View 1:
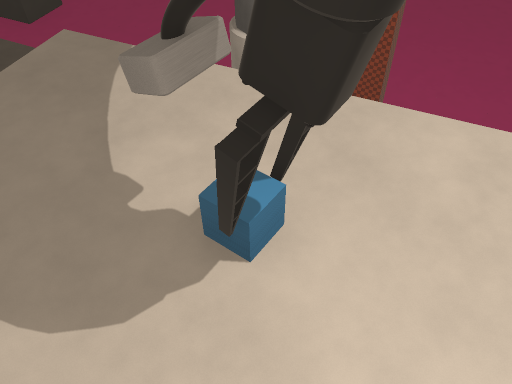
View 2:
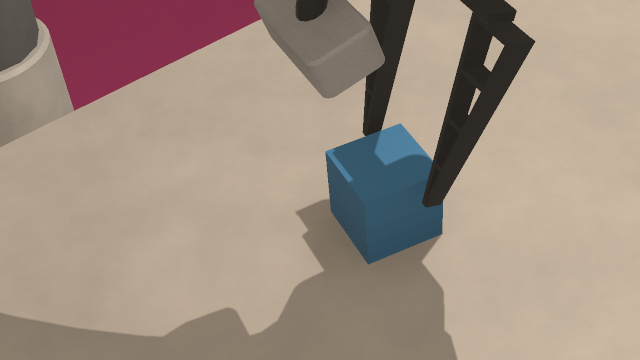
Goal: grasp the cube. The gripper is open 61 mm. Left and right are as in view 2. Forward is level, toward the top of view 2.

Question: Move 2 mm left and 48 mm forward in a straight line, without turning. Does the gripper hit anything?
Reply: Yes.
